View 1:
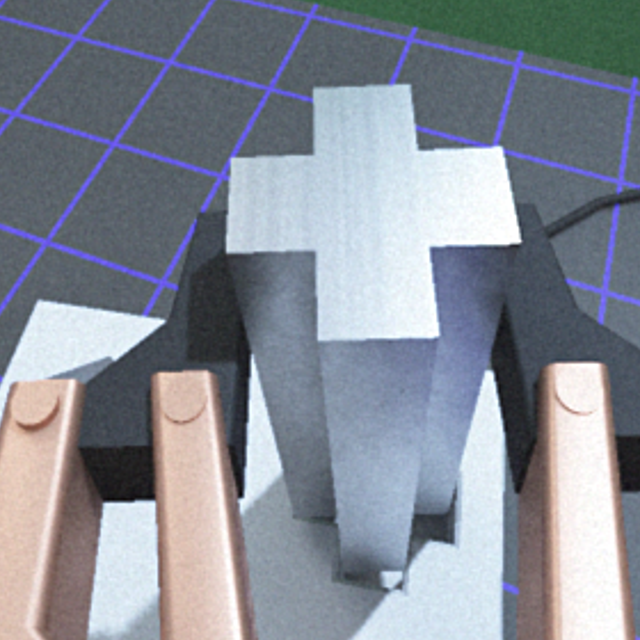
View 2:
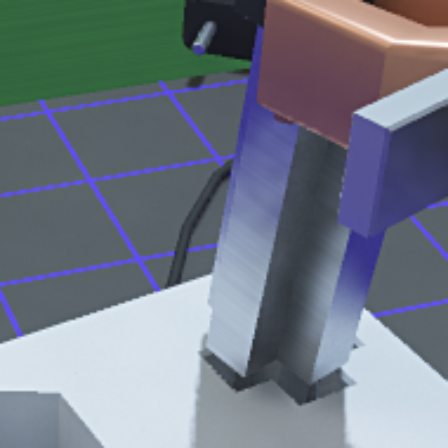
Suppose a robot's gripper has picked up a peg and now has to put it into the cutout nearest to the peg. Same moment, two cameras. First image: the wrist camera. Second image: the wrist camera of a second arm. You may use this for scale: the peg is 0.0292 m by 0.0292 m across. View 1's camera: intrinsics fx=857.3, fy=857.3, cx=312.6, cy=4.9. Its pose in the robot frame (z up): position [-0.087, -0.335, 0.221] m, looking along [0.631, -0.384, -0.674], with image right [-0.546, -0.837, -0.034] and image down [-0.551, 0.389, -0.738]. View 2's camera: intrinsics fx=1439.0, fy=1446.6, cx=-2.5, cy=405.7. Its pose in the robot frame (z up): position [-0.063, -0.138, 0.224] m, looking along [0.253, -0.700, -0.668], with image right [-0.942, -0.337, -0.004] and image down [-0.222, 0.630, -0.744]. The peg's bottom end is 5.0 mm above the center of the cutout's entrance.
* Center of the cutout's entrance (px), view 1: [379, 494]
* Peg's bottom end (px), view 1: [369, 483]
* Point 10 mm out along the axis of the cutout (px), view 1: [380, 475]
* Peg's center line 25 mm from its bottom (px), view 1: [369, 443]
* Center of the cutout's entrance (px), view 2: [281, 348]
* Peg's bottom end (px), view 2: [276, 332]
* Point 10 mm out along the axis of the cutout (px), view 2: [287, 310]
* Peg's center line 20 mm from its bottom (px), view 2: [293, 256]
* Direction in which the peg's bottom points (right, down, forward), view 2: [-0.03, 0.69, 0.72]
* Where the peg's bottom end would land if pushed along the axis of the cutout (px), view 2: [273, 351]
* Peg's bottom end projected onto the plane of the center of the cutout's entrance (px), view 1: [369, 492]

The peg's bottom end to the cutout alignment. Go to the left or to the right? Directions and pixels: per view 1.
Right

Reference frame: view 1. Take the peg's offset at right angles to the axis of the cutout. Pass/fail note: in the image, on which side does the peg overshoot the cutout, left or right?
Left

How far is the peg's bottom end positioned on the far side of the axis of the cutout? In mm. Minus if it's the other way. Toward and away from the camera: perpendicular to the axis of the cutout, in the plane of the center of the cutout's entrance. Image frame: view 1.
+0.2

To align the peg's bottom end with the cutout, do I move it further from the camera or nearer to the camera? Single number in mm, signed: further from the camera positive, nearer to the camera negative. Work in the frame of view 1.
-0.2

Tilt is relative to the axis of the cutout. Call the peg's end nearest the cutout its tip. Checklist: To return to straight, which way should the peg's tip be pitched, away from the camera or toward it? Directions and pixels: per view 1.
The tip should be pitched 4.6° toward the camera.

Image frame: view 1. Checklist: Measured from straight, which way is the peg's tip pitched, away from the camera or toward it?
The tip is pitched 4.6° away from the camera.

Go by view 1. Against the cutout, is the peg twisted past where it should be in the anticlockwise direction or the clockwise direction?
anticlockwise

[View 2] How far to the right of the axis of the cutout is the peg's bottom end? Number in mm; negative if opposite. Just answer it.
-1.5

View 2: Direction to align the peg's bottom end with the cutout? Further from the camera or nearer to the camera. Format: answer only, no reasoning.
Further

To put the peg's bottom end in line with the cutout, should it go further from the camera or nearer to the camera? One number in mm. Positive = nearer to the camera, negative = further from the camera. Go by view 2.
-1.3
